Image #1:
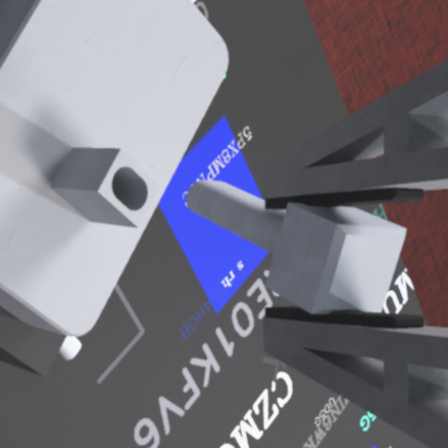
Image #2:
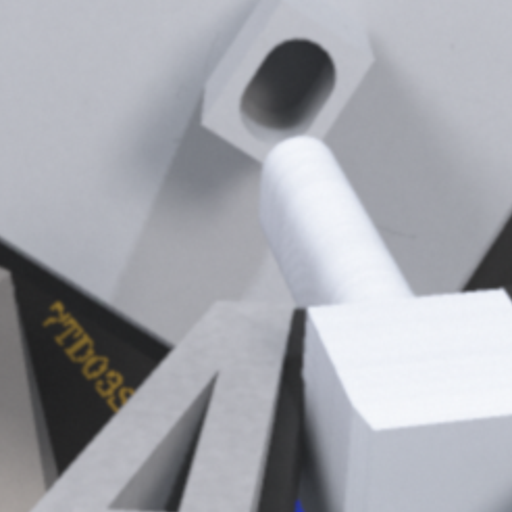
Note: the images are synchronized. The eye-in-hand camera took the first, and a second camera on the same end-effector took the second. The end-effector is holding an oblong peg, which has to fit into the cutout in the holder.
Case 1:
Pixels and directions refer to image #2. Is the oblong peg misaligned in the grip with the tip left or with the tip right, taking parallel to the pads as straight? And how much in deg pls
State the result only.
Left, 20°

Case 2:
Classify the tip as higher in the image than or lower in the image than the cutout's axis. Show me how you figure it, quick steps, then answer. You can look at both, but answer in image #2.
Tip at [295, 188], cutout at [287, 91]
Gap along the axis ≈ 20.7 mm
Pushed straight in, it lands at [289, 116]
Its miss has a component of 24.1 px down in the image
Scale that way ≈ 11.8 px/mm
Offset = 24.1 / 11.8 = 2.0 mm
Answer: Lower

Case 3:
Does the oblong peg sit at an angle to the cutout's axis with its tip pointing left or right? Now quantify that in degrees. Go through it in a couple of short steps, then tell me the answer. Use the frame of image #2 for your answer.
Tip at [295, 188]
30 mm back along its center line: [423, 436]
If it were straight, that would be at [307, 346]
The difference has a component of 117.1 px right
At about 17.62 px/mm, that's 117.1 / 17.62 = 6.6 mm
Its back end leans asin(6.6 / 30) = 13° that way, so its tip points left
Answer: Left, 13°

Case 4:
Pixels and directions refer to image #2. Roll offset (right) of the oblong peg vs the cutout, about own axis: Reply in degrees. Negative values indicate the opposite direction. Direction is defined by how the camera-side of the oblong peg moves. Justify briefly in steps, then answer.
Across its tip, its midline runs from [265, 190] to [324, 186]
Matched to the cutout, that would run from [270, 175] to [319, 201]
So it's rolled about 31° left
Answer: -31

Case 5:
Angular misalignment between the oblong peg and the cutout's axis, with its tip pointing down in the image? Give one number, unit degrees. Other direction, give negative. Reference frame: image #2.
-11

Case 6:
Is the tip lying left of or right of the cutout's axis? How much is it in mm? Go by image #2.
Right, 0.1 mm
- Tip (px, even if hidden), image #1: [206, 196]
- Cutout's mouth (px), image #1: [130, 188]
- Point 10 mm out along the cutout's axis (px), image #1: [169, 191]
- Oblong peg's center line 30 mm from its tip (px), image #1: [333, 258]
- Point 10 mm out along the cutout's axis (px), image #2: [290, 122]
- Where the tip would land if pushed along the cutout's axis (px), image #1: [121, 189]
